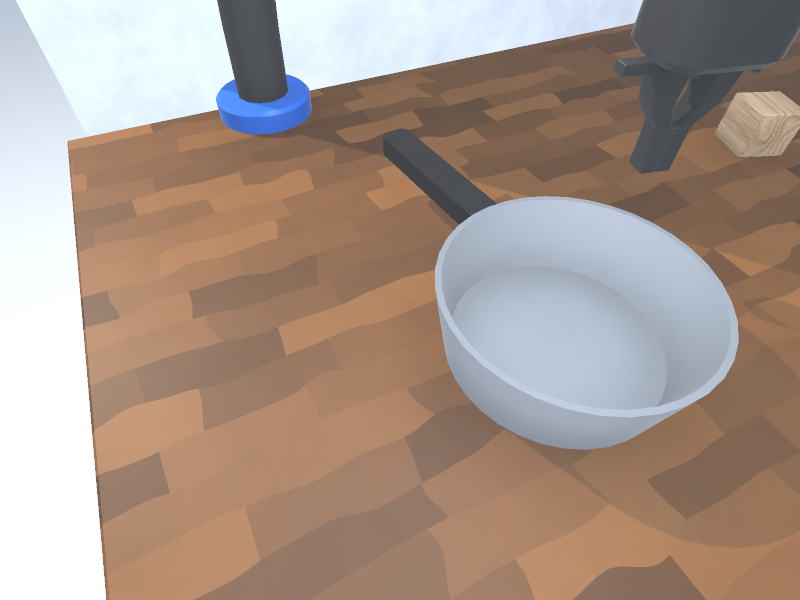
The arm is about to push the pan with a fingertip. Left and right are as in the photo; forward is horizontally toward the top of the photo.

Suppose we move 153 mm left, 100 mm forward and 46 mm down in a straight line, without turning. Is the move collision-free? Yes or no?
No
